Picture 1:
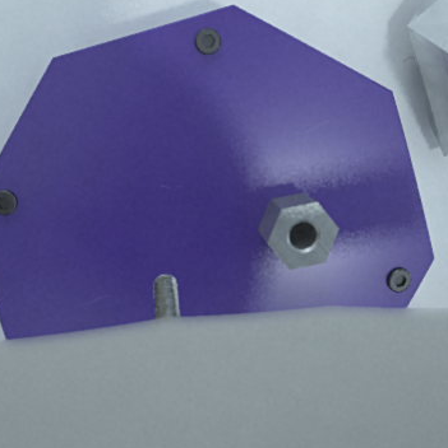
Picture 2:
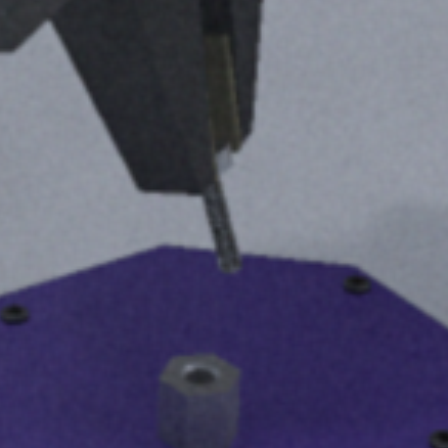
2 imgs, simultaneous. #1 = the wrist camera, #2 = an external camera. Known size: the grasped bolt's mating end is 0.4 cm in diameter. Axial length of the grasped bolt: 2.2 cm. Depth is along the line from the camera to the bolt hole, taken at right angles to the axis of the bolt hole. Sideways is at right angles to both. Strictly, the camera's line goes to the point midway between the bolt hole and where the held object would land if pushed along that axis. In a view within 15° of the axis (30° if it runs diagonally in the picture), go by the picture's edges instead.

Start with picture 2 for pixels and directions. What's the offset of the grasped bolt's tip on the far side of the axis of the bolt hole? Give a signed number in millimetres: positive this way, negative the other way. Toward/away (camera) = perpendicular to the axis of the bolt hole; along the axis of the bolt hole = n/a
25.1
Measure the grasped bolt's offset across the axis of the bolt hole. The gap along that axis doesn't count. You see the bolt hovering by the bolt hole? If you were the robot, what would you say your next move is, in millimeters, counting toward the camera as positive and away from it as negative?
+25.1 mm
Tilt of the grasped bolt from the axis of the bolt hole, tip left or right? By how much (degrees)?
Right, 15°
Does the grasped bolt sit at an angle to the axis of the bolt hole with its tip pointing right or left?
Right
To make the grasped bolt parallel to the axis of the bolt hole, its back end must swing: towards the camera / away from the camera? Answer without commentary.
Towards
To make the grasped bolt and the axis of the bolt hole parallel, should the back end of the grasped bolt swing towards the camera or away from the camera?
Towards
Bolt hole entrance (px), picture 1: [303, 236]
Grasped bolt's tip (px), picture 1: [165, 283]
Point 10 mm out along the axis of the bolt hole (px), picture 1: [316, 248]
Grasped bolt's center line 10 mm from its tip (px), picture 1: [167, 316]
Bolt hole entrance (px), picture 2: [199, 374]
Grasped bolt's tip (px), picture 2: [231, 268]
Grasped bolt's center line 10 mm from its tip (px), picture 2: [218, 215]
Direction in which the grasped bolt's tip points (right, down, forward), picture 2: [0.26, 0.89, 0.37]
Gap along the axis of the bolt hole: 5.5 mm
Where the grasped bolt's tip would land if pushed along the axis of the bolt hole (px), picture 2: [230, 296]
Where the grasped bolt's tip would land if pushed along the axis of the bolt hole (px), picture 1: [165, 274]
